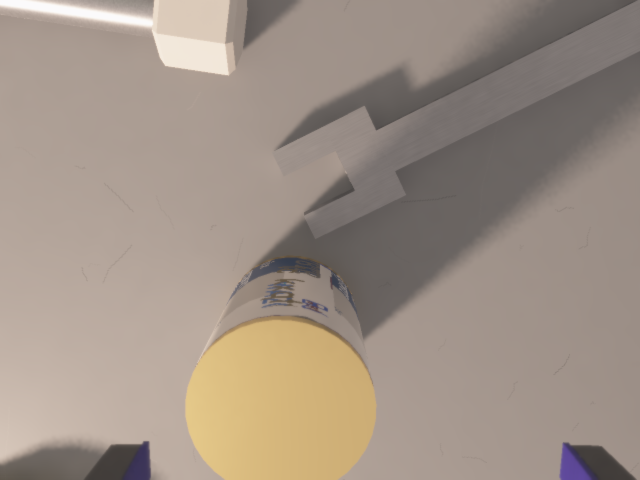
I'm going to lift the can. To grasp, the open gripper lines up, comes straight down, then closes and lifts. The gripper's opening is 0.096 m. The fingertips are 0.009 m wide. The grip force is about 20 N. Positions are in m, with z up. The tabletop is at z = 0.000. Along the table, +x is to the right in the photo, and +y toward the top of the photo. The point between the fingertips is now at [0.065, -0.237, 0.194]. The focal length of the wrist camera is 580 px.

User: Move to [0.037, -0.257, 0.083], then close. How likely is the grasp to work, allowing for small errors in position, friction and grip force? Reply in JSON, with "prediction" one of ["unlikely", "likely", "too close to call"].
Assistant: {"prediction": "likely"}

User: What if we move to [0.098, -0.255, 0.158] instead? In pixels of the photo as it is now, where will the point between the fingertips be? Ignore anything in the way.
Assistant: [457, 442]
